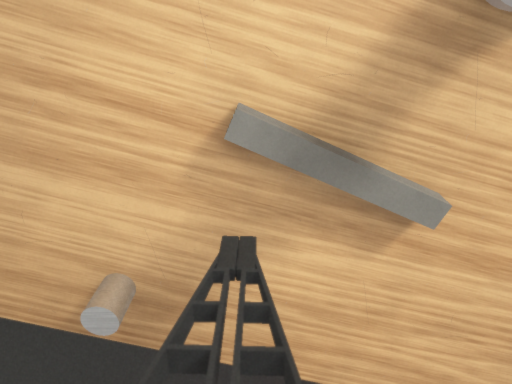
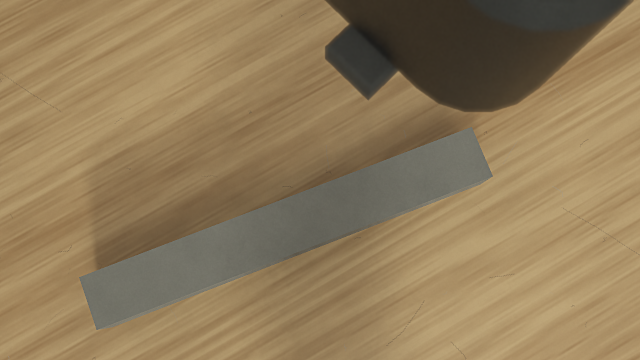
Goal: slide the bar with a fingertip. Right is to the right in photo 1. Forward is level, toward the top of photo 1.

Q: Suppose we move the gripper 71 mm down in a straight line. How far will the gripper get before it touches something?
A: All the way
